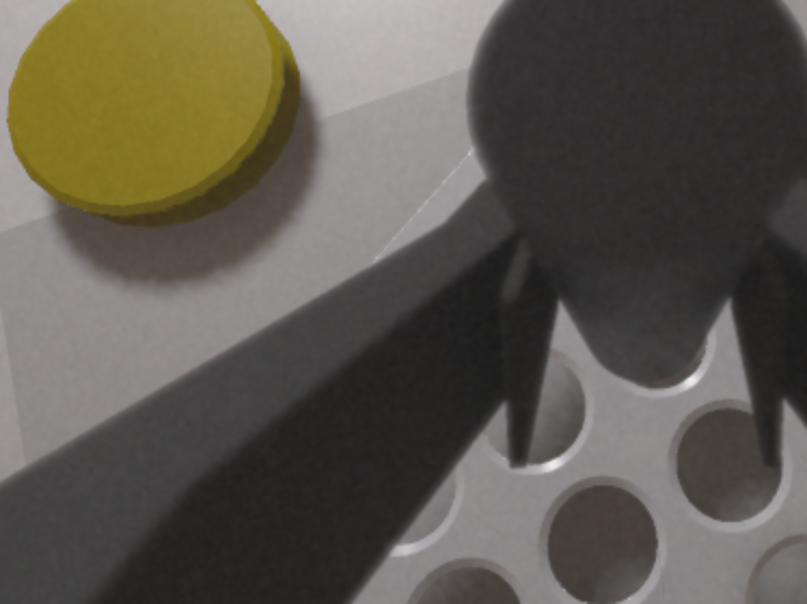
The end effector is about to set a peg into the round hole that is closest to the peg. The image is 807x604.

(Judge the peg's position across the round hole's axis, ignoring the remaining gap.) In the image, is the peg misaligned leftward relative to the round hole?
Yes

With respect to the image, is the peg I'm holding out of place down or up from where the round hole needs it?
down

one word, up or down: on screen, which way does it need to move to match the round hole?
up
